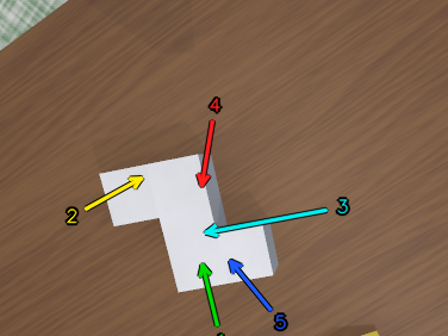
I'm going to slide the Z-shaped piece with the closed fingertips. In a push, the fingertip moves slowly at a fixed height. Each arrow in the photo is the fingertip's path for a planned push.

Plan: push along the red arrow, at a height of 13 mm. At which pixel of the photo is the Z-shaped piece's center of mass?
[195, 222]

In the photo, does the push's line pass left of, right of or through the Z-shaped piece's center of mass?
Through it

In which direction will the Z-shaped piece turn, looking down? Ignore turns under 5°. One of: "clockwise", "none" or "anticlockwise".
none
